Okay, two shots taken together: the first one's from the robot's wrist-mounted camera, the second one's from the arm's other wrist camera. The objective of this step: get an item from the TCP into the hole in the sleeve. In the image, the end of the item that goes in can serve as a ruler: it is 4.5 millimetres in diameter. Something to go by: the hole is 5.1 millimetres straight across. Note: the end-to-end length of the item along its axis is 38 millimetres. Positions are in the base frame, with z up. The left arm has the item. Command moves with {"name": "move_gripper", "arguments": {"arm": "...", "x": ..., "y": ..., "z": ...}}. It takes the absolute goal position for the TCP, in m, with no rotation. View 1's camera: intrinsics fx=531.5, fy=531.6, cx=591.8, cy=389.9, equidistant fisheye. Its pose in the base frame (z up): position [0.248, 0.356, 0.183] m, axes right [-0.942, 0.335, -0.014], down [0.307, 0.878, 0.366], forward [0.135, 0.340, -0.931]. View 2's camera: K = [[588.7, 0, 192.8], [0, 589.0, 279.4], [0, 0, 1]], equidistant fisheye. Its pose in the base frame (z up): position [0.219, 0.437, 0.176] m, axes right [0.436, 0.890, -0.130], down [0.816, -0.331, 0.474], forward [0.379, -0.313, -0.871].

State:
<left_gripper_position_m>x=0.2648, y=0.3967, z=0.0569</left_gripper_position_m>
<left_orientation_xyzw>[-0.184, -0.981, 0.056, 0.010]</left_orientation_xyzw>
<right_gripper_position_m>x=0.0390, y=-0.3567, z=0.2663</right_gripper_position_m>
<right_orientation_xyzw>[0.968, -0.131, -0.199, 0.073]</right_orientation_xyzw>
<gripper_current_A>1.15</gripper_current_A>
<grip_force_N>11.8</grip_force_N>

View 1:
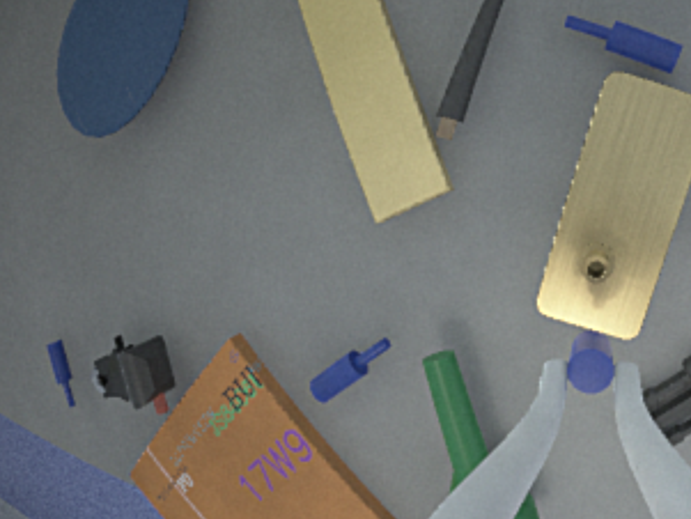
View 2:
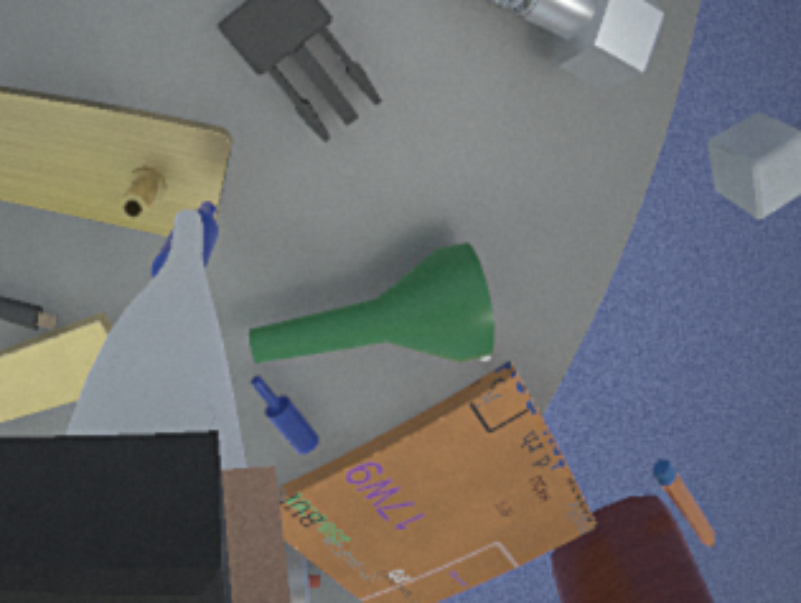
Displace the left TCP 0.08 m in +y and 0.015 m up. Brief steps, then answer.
Now at x=0.2648, y=0.3967, z=0.0569
Move by x=0.0000, y=0.0800, z=0.0150
x: 0.2648 + 0.0000 = 0.2648
y: 0.3967 + 0.0800 = 0.4767
z: 0.0569 + 0.0150 = 0.0719
Final answer: {"name": "move_gripper", "arguments": {"arm": "left", "x": 0.2648, "y": 0.4767, "z": 0.0719}}

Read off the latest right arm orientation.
[0.968, -0.131, -0.199, 0.073]
